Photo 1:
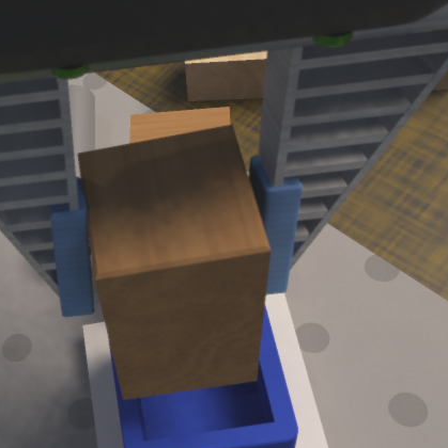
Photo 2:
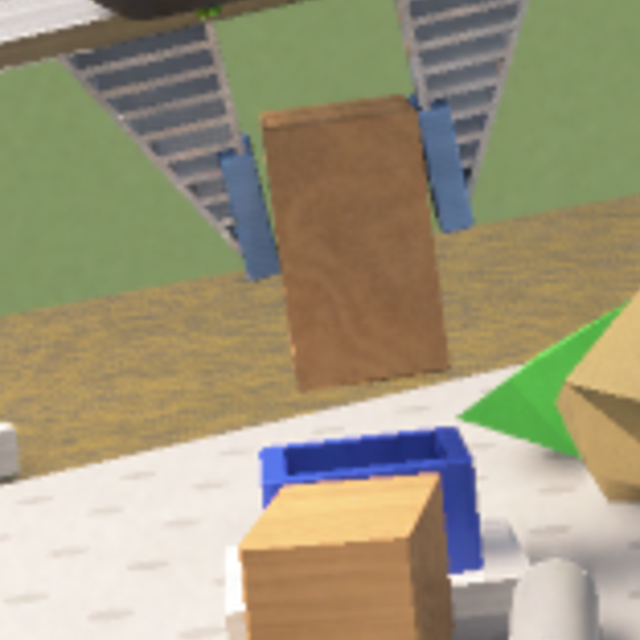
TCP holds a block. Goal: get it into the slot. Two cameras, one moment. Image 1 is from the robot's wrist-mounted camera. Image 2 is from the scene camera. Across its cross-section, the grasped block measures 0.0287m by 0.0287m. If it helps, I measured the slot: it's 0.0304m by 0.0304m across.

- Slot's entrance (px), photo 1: (195, 371)
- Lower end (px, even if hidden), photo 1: (177, 334)
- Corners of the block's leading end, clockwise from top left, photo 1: (110, 293), (225, 275), (252, 379), (126, 398)
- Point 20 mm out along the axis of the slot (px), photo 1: (191, 337)
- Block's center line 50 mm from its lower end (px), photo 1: (166, 197)
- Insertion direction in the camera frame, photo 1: [0.23, 0.49, 0.84]
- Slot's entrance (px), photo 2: (363, 453)
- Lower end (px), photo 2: (370, 368)
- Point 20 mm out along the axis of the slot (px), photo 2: (353, 351)
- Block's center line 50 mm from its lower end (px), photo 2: (336, 112)
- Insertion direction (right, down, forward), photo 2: [0.08, 0.99, 0.08]
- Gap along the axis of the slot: 16.8 mm
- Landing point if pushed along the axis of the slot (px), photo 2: (378, 453)
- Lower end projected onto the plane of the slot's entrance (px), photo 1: (182, 363)
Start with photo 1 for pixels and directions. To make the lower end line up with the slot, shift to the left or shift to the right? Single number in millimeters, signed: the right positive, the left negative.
2.9
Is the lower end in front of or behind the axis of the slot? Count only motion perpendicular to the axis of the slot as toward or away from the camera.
Behind
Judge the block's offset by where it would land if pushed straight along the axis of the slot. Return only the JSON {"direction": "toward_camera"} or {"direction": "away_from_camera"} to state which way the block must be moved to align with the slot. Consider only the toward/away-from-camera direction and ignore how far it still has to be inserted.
{"direction": "toward_camera"}
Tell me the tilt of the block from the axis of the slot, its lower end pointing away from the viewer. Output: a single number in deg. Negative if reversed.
-3.2
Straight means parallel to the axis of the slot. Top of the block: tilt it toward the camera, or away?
Toward
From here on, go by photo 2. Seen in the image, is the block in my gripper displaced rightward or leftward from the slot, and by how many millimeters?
Rightward, 2.9 mm
